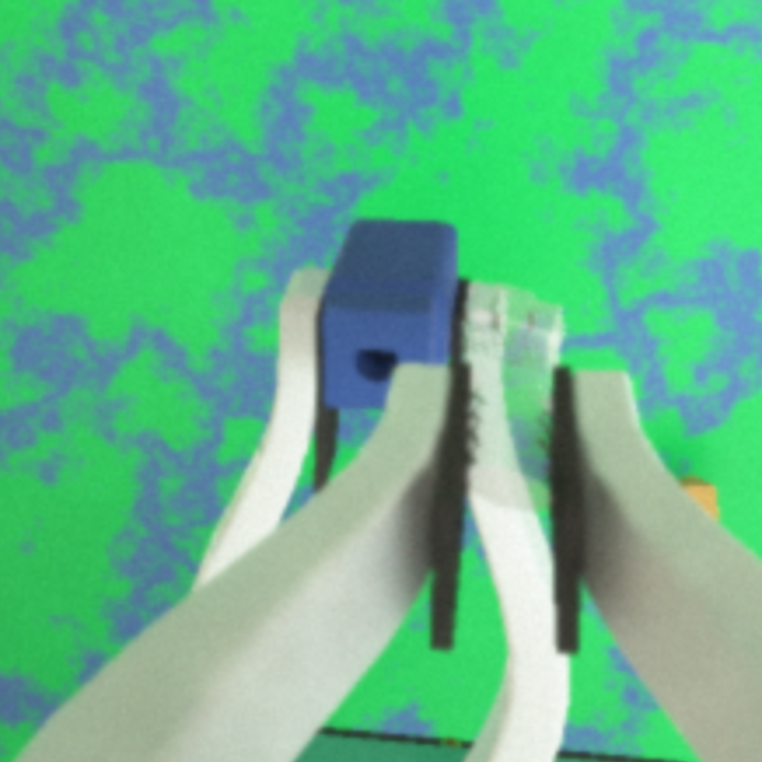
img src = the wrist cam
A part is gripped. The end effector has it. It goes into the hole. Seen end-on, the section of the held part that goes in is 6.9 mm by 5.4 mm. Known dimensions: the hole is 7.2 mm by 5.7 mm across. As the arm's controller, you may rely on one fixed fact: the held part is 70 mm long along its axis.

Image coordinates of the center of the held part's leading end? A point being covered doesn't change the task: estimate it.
[513, 298]
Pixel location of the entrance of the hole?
[376, 362]
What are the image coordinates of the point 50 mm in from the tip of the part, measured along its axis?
[510, 420]
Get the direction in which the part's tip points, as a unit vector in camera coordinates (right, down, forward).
[0.01, -0.21, 0.98]
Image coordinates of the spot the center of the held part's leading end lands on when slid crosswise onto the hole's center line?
[375, 362]
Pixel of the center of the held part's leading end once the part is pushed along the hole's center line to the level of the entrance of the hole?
[513, 297]
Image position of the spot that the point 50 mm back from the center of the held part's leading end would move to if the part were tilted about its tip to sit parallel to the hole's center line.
[499, 454]
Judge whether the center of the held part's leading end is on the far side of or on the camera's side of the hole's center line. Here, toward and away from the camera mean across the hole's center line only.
camera's side
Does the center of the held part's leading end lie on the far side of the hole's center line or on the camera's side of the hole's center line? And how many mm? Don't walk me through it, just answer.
camera's side, 15.8 mm
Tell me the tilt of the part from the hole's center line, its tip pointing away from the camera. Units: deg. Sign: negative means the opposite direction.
5.6
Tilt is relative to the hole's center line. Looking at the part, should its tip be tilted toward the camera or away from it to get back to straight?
toward
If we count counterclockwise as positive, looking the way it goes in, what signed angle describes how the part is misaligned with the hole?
-16.1°
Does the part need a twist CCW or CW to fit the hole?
It needs a 16.1° twist CCW.
